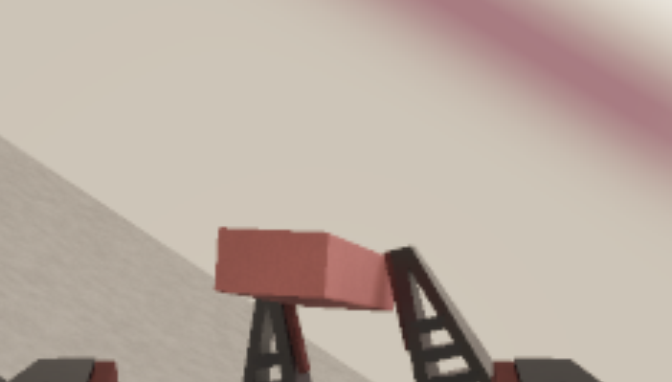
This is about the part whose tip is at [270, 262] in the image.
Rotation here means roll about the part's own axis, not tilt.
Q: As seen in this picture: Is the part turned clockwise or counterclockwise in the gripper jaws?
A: clockwise
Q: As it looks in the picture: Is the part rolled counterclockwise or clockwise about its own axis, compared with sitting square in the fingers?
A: clockwise
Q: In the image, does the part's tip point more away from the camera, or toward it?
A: toward
